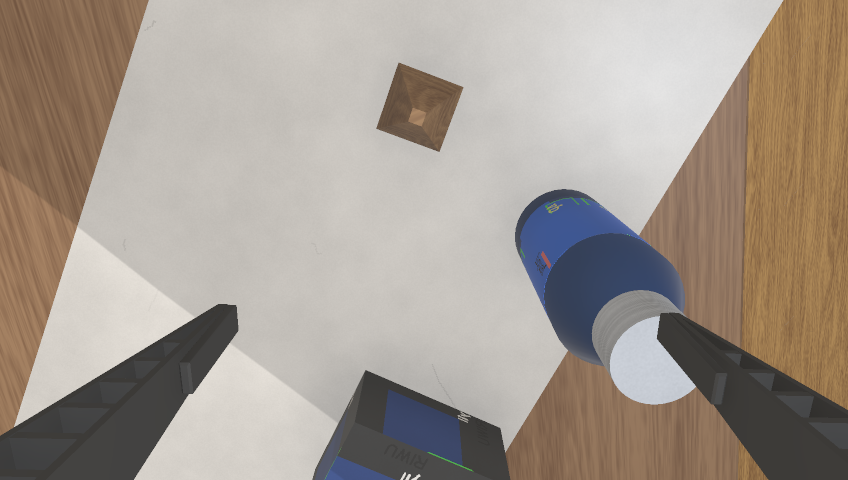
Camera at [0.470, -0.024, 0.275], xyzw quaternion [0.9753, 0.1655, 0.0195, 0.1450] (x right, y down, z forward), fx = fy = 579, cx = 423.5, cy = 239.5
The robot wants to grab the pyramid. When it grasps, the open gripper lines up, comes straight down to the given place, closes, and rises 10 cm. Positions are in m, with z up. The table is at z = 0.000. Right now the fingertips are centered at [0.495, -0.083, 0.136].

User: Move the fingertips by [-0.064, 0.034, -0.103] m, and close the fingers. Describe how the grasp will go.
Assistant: It's held firmly, and lifts cleanly.

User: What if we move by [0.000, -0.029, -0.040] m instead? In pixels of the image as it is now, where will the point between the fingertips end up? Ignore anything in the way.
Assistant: [415, 345]

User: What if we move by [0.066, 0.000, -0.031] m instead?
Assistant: [636, 342]

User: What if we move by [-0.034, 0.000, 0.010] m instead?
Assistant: [314, 295]

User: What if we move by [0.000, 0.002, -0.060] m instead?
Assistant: [444, 246]
